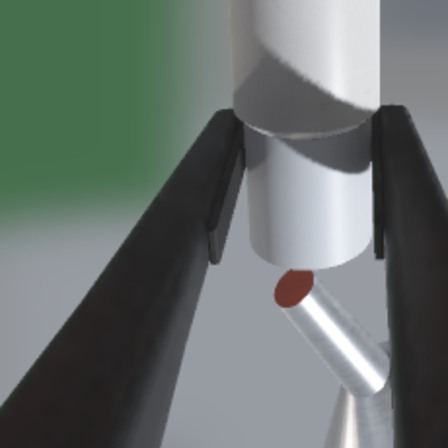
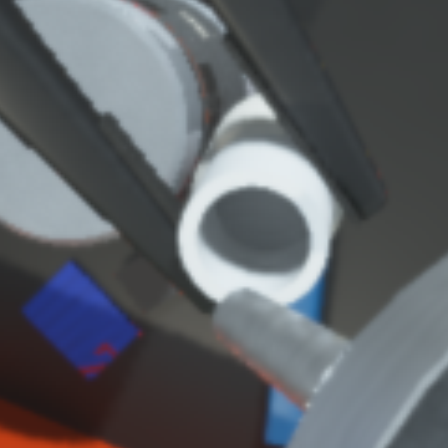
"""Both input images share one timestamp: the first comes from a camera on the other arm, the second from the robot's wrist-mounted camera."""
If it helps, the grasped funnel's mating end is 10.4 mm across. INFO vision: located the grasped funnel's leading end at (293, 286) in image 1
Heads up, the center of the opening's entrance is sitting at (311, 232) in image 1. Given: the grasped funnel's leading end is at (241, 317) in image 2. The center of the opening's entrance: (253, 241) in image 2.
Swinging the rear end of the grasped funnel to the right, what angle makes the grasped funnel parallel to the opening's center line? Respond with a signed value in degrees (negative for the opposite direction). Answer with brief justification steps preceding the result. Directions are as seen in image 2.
Tip at (241, 317)
30 mm back along its center line: (352, 394)
If it were straight, that would be at (213, 411)
The difference has a component of 129.1 px to the right
At about 8.81 px/mm, that's 129.1 / 8.81 = 14.7 mm
Its rear end leans asin(14.7 / 30) = 29° that way, so its tip points to the left
Answer: -29
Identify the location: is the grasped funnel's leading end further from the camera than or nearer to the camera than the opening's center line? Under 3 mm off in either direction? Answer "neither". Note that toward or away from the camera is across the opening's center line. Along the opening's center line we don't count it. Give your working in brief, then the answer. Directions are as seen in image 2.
Image 2: tip at (241, 317), opening at (253, 241)
Image 1: tip at (293, 286), opening at (311, 232)
Let g be the gap along the axis, d the offset away from image 2's camera, and s the offset to the right in image 2
s ≈ 1.5 mm
In image 2 it looks 10.2 mm out along the axis: 0.31 g + 0.95 d - 0.01 s = 10.2
In image 1 it looks 9.1 mm out along the axis: 0.85 g - 0.37 d - 0.39 s = 9.1
Solving: g = 14.1 mm, d = 6.2 mm
Answer: Further
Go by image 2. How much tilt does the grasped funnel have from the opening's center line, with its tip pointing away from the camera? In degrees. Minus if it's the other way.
11
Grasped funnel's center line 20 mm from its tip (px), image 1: (343, 344)
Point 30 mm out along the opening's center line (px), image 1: (315, 380)
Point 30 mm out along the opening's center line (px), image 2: (230, 315)
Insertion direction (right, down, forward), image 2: [-0.01, -0.29, 0.96]
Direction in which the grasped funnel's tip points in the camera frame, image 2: [-0.53, -0.24, 0.82]
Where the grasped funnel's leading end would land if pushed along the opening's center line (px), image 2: (251, 283)
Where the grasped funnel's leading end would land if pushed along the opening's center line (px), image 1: (291, 217)
